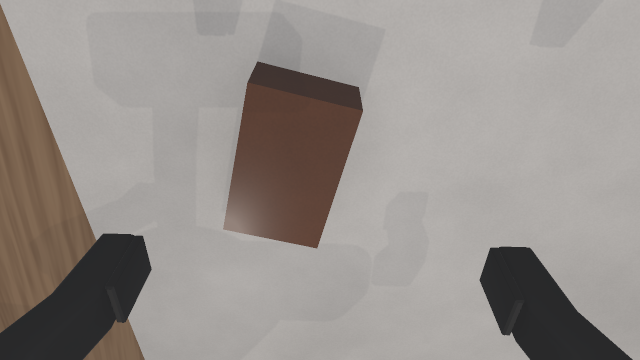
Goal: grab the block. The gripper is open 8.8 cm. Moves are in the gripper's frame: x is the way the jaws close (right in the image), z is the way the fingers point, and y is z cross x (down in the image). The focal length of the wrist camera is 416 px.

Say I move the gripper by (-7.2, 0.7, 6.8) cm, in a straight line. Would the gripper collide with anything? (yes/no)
yes

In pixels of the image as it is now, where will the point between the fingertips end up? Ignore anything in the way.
(144, 147)

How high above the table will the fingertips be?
-1.6 cm
